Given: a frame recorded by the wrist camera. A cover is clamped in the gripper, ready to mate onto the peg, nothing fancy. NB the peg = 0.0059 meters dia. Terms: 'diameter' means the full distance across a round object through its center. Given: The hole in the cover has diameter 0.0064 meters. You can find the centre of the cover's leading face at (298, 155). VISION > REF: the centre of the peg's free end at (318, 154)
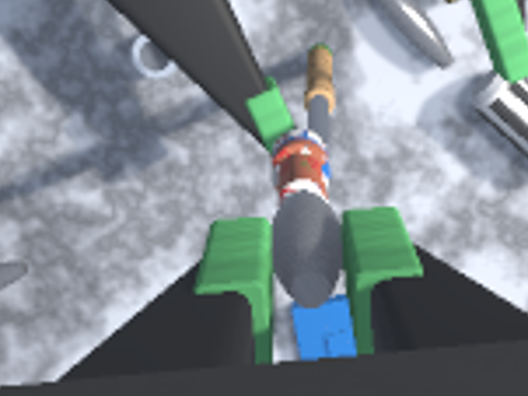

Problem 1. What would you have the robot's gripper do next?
Swing the cover's rear end 2.3 degrees left and 3.8 degrees farther from the camera, pivoting on its leading end. Shift the cover 4.6 mm right. Then guide it straight on.
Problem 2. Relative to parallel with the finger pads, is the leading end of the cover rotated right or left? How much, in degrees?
0.3 degrees left
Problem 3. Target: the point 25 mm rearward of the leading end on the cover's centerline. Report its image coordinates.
(301, 181)
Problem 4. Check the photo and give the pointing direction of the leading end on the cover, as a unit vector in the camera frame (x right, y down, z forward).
[-0.08, -0.17, 0.98]
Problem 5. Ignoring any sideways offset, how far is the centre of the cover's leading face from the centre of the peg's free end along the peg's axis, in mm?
Unclear at this size: probably 0 to 16 mm. A closer look would help.
